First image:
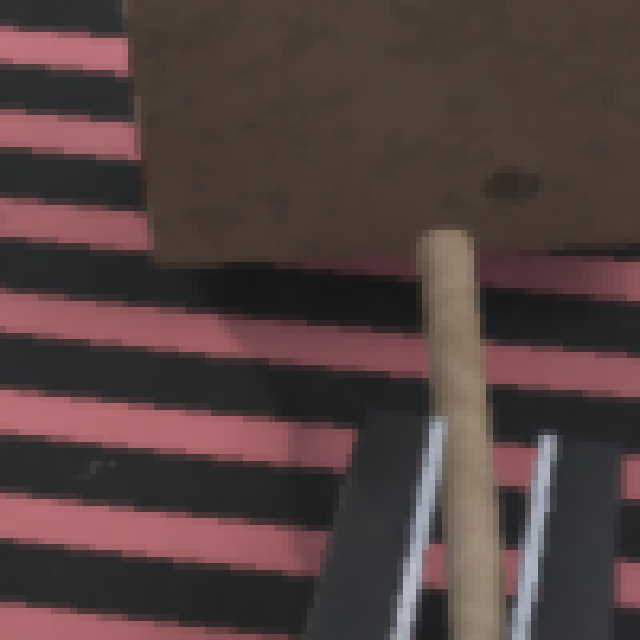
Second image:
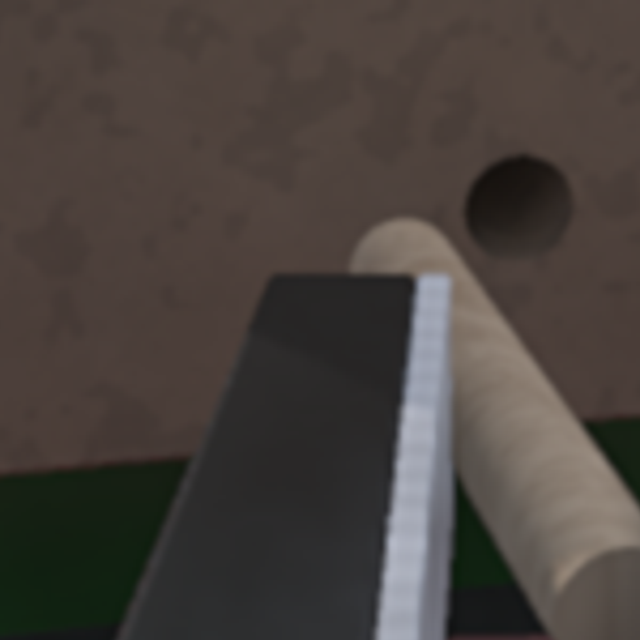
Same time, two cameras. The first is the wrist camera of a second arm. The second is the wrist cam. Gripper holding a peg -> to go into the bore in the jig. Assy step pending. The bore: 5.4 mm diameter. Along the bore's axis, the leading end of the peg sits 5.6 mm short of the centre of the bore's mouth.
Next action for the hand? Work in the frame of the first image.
Swing the peg's rear end 4° to the far side, pivoting on its leading end. Move the peg 7 mm right. Then guide it straight in.
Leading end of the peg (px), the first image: x=444, y=245
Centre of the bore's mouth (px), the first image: x=511, y=187
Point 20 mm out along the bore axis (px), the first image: x=535, y=374
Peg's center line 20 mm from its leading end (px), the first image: x=462, y=431
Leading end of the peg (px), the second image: x=402, y=271
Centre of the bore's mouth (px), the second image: x=518, y=208
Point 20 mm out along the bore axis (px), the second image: x=624, y=356
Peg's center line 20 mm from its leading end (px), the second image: x=488, y=404
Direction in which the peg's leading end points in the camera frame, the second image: [-0.21, -0.25, 0.95]
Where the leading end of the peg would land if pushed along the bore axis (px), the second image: x=380, y=232
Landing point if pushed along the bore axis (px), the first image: x=439, y=194
